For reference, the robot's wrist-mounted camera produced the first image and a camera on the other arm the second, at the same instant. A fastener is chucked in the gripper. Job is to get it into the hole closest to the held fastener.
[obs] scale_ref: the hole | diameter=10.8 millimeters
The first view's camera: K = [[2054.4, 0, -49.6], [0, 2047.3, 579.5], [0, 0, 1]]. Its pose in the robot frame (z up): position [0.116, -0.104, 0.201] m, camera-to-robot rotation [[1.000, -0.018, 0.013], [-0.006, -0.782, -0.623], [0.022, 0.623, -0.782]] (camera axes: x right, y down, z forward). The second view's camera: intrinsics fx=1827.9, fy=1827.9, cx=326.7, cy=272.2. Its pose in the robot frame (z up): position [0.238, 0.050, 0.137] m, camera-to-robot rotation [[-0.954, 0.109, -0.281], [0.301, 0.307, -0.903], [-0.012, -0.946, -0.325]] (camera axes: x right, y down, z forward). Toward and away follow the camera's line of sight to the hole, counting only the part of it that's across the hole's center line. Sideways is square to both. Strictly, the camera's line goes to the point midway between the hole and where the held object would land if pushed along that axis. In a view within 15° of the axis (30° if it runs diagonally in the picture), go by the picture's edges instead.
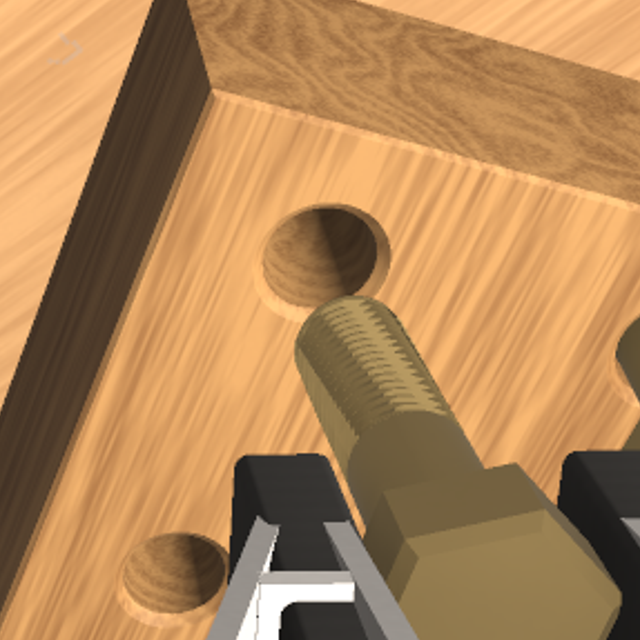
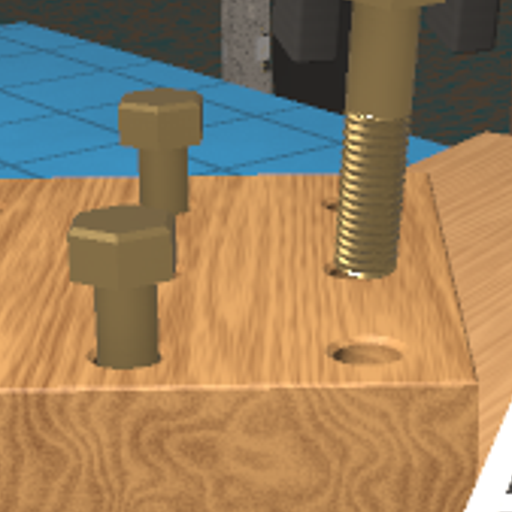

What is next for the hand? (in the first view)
Swing the fastener's tail end 3° left and 11° farther from the camera, pivoting on its leading end. Then slide it straight in.
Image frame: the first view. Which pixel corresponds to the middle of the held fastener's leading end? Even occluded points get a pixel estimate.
(349, 345)
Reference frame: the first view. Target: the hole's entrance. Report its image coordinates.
(321, 264)
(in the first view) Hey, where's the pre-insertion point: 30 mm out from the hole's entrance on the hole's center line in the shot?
(381, 447)
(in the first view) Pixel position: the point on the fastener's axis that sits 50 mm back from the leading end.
(480, 611)
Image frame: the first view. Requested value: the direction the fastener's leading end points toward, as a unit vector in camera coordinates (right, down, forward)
[0.00, -0.46, 0.89]
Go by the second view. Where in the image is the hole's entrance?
(367, 350)
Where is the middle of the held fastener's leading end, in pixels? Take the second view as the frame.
(365, 264)
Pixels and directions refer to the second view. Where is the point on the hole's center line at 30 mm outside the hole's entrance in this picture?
(366, 163)
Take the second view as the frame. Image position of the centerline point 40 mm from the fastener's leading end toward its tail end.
(385, 20)
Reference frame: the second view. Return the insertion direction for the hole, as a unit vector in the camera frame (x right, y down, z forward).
[0.01, 0.95, 0.33]
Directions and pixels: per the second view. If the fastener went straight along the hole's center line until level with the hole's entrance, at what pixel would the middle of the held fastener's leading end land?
(365, 349)
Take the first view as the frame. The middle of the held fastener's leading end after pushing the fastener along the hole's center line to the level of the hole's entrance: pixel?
(323, 266)
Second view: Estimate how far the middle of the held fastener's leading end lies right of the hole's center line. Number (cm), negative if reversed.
-0.02
